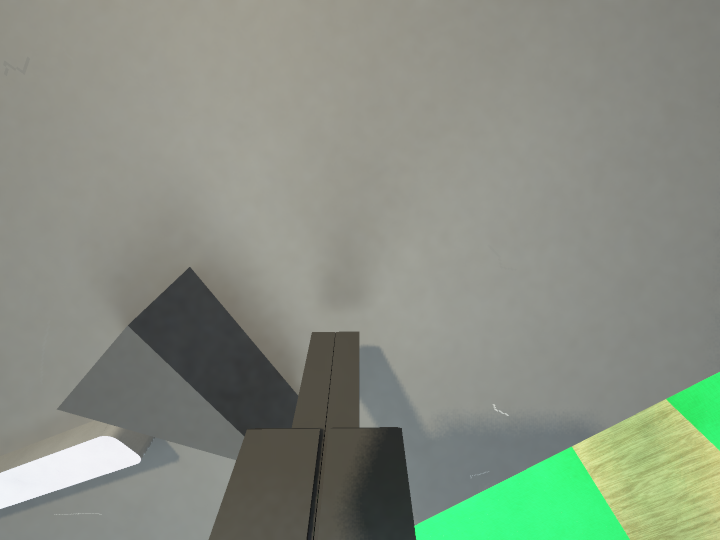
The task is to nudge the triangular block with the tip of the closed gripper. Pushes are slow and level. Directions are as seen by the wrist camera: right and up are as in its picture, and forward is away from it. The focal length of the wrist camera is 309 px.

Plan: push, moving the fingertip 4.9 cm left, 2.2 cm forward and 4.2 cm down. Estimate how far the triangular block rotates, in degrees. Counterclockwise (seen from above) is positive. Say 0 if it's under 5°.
-47

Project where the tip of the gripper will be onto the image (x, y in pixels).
[233, 419]

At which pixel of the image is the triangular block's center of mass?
[190, 370]

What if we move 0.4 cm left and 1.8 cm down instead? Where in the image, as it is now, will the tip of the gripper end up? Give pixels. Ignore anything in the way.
[325, 386]
